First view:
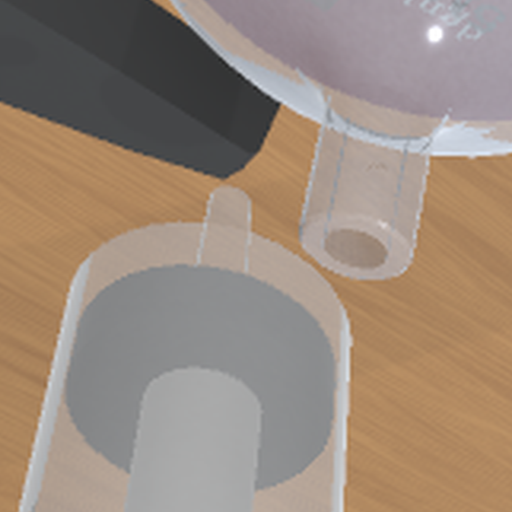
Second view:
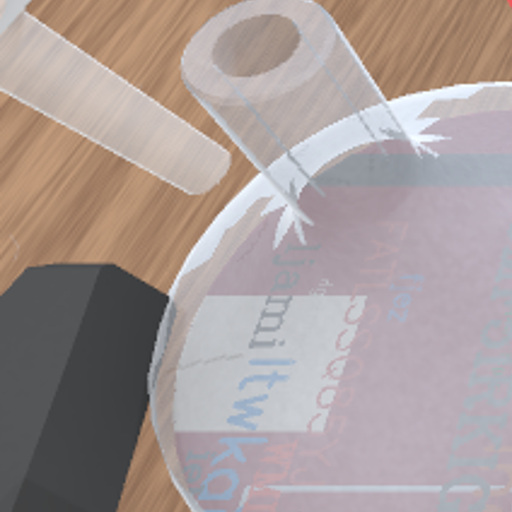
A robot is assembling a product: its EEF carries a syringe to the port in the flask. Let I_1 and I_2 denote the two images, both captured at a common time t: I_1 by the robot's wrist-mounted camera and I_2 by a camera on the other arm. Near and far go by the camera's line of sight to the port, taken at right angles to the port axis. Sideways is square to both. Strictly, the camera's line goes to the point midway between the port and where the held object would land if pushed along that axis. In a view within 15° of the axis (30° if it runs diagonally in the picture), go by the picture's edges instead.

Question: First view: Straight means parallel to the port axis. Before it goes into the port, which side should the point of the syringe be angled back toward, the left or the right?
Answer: It should be angled back toward the right.
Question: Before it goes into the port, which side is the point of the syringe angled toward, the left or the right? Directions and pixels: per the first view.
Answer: It's angled toward the left.
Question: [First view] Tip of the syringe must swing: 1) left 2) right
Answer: 2
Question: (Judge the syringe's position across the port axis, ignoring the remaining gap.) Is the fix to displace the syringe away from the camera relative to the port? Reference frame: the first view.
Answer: Yes
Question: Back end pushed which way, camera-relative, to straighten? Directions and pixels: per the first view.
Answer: Away from the camera.
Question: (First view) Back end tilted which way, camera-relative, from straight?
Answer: Toward the camera.
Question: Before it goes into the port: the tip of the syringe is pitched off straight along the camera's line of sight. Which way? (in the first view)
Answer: Away from the lens
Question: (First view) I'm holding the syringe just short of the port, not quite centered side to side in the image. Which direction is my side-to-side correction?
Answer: Rightward.
